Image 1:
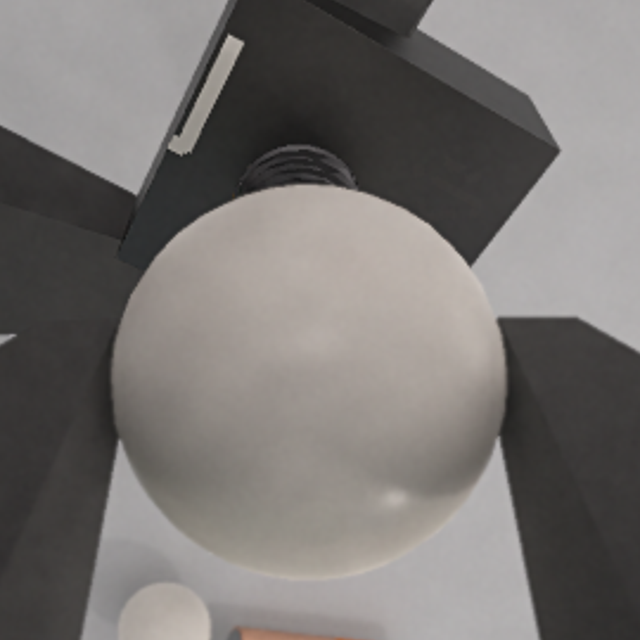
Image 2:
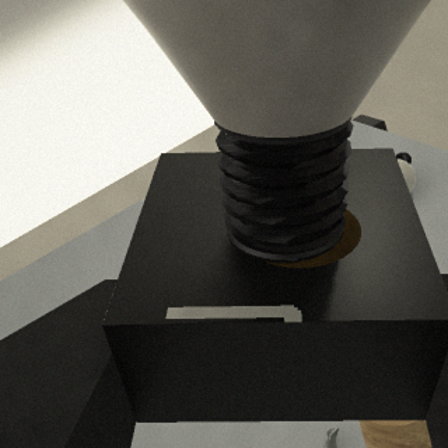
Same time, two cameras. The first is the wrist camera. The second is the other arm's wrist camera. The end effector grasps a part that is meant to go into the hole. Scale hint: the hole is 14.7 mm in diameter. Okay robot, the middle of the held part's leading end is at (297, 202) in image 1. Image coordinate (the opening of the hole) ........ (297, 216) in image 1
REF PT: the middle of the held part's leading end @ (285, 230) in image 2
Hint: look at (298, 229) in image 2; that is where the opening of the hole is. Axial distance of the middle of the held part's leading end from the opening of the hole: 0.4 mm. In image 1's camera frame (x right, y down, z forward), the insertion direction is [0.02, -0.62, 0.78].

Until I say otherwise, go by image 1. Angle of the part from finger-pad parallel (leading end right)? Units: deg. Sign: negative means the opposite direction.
-2
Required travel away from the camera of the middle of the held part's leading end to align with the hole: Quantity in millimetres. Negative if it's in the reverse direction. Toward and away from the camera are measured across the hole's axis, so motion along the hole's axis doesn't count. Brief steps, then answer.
Image 1: leading end at (297, 202), hole at (297, 216)
Image 2: leading end at (285, 230), hole at (298, 229)
Let g be the gap along the axis, d the offset away from image 1's camera, and s the offset to the right in image 1
s ≈ 0.0 mm
In image 1 it looks -1.4 mm out along the axis: 0.45 g + 0.89 d = -1.4
In image 2 it looks -0.2 mm out along the axis: 0.83 g + 0.29 d + 0.48 s = -0.2
Solving: g = 0.4 mm, d = -1.8 mm
So: 1.8
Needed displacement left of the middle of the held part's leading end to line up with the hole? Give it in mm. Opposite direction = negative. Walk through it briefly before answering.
Leading end at (297, 202), hole at (297, 216)
Gap along the axis ≈ 0.4 mm
Pushed straight in, it lands at (297, 201)
Its miss has a component of 0.4 px right
Scale that way ≈ 9.22 px/mm
Offset = 0.4 / 9.22 = 0.0 mm
So: 0.0
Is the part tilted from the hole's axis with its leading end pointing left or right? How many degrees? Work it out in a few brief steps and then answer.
Leading end at (297, 202)
30 mm back along its center line: (307, 369)
If it were straight, that would be at (295, 370)
The difference has a component of 11.9 px right
At about 12.51 px/mm, that's 11.9 / 12.51 = 1.0 mm
Its back end leans asin(1.0 / 30) = 2° that way, so its leading end points left
So: Left, 2 deg
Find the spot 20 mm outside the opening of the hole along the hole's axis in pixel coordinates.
(295, 317)
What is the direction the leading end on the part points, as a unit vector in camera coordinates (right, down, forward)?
[-0.02, -0.62, 0.78]
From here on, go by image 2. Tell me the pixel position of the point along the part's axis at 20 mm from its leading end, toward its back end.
(281, 39)
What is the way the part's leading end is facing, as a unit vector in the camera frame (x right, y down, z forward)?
[0.04, 0.74, 0.67]
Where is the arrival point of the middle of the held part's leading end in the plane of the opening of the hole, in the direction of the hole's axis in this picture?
(285, 233)
